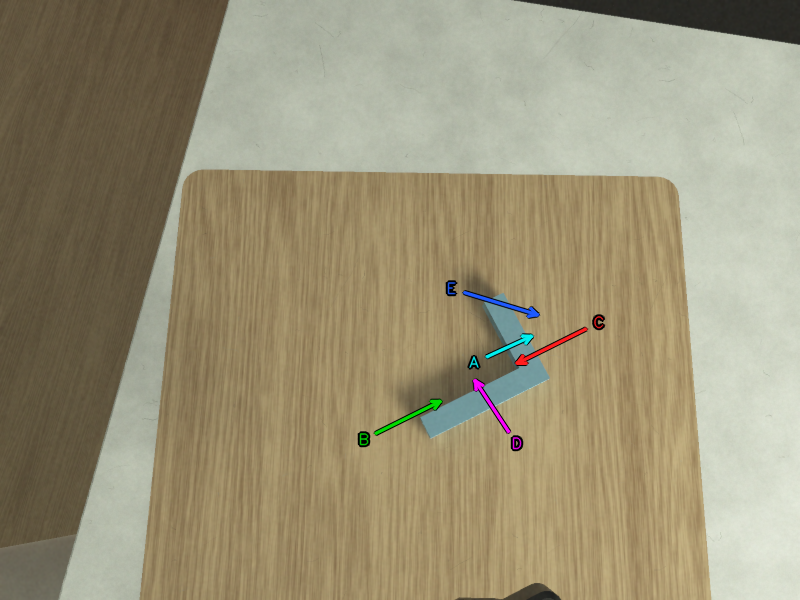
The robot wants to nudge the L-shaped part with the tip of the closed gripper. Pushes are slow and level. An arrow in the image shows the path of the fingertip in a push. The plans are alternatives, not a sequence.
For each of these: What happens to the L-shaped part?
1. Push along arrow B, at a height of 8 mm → It slides along with almost no turn.
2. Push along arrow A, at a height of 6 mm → It slides, and turns clockwise by about 5° (seen from above).
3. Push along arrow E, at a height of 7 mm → It slides, and turns clockwise by about 35° (seen from above).
